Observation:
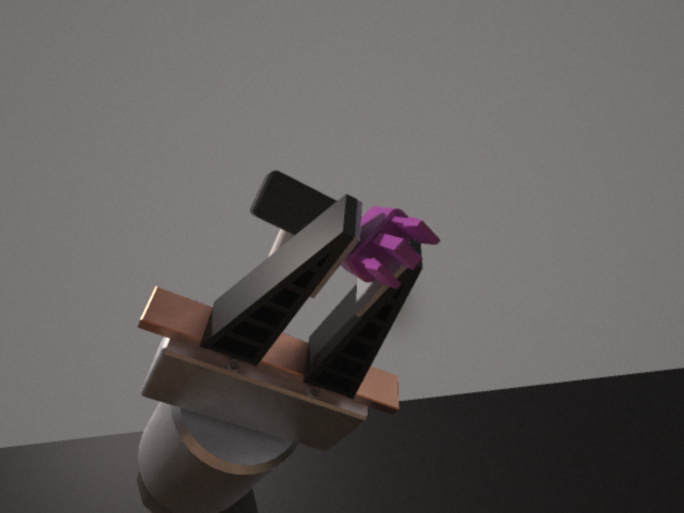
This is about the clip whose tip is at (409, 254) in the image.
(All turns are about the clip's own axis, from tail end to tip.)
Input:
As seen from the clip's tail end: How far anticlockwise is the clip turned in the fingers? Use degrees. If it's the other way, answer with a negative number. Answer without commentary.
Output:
20
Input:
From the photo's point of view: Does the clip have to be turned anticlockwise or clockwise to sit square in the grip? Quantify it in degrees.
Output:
Anticlockwise, 20°
